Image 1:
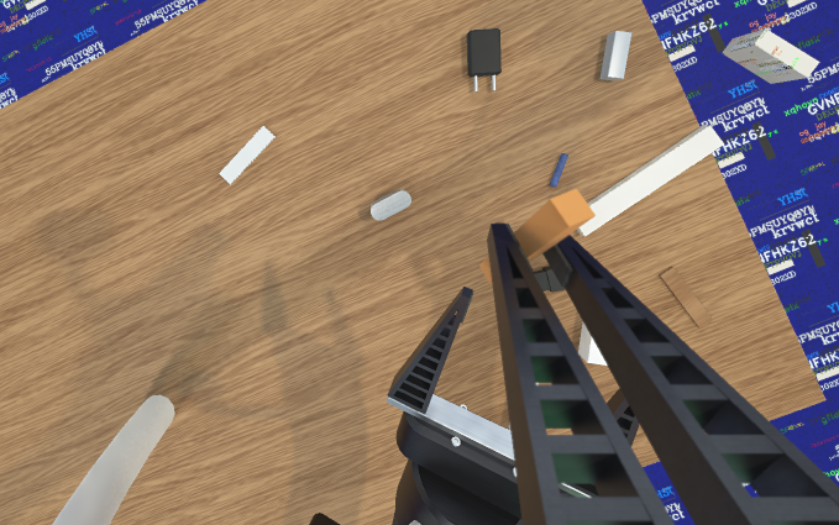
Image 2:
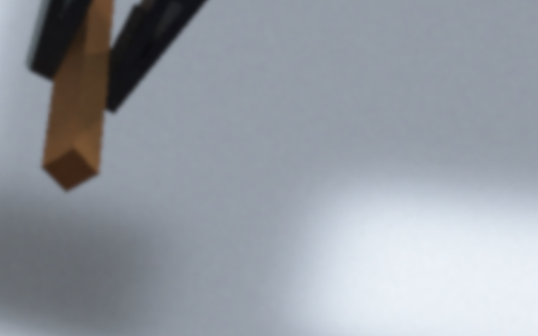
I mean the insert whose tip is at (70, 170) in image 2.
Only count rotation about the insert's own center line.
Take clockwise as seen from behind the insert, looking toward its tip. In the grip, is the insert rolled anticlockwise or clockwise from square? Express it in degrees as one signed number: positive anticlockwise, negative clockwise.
22
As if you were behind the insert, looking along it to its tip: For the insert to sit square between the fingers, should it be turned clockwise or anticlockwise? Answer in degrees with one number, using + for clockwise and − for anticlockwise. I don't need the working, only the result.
22
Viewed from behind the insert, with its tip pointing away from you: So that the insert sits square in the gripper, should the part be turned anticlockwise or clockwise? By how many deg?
22° clockwise
